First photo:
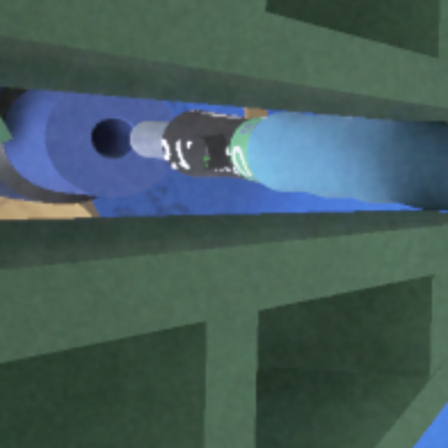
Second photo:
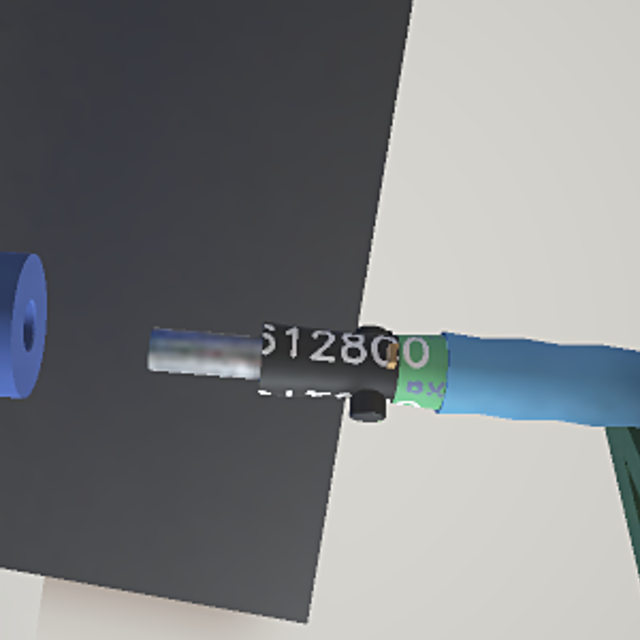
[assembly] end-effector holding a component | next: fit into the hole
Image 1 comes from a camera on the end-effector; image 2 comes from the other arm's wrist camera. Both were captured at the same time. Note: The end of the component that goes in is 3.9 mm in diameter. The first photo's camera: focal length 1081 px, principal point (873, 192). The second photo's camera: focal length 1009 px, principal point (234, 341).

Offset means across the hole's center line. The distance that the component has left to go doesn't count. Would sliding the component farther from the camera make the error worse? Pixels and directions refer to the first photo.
No

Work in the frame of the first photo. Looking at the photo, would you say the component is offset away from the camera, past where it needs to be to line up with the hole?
No

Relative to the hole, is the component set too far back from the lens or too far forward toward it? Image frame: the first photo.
Too far forward toward the lens, 1.5 mm.
